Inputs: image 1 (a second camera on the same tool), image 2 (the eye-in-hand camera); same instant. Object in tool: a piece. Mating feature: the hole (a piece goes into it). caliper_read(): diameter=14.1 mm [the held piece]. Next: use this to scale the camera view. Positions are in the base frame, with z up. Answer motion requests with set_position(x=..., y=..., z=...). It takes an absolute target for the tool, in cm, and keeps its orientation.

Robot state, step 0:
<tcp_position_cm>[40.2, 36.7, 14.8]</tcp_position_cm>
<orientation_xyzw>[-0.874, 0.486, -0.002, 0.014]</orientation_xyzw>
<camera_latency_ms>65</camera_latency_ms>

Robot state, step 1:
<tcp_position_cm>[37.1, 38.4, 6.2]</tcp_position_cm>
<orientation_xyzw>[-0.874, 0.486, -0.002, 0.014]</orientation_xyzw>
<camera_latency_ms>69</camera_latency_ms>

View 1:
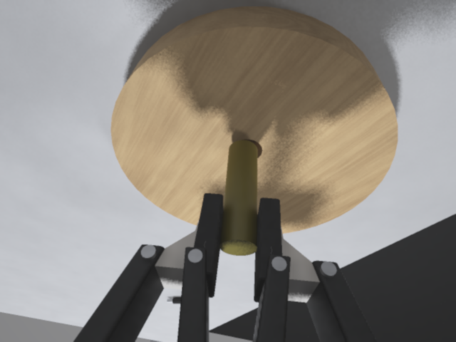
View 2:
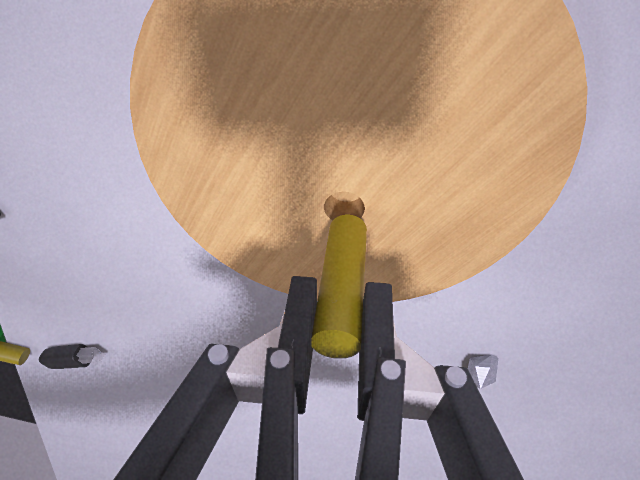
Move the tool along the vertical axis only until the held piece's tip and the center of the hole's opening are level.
set_position(x=37.1, y=38.4, z=5.6)
